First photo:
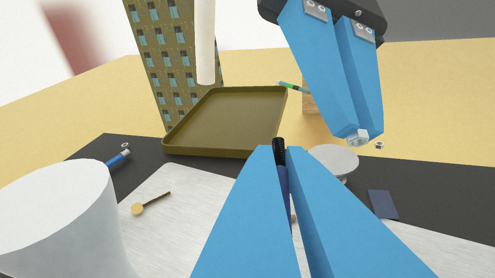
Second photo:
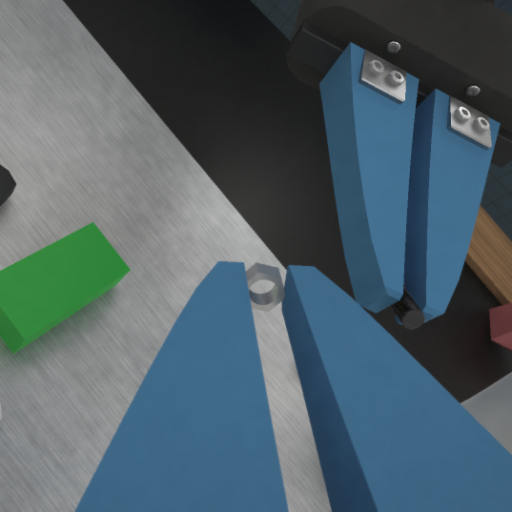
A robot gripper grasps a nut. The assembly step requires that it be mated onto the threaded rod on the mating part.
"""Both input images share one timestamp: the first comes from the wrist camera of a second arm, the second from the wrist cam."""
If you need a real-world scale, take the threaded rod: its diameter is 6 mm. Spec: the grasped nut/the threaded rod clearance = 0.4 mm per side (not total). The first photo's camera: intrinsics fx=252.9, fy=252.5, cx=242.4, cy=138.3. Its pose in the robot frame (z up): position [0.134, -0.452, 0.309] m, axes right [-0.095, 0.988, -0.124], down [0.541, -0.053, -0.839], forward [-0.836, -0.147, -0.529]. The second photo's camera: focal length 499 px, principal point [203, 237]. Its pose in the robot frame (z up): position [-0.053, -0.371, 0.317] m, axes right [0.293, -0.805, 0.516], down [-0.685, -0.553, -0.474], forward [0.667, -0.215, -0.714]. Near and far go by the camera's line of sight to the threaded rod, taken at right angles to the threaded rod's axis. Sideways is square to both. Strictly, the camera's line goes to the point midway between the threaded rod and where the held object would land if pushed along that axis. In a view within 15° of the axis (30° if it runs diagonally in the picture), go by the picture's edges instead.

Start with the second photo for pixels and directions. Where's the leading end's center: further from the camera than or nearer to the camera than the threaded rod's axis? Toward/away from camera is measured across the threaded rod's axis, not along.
nearer
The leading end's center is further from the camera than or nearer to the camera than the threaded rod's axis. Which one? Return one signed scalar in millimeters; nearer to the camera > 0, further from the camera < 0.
29.0
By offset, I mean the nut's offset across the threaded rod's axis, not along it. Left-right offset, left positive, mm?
30.1 mm
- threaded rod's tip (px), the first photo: [278, 139]
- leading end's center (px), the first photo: [358, 142]
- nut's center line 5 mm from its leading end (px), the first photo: [356, 134]
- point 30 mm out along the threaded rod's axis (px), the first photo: [275, 90]
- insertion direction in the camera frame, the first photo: [-0.03, 0.87, -0.50]
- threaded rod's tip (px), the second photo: [413, 320]
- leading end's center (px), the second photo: [261, 281]
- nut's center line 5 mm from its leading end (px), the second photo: [263, 292]
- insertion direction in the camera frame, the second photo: [0.02, -0.39, 0.92]
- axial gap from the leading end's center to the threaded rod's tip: 3.5 mm
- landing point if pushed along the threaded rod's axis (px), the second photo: [259, 274]
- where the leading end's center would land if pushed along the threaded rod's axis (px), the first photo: [359, 148]
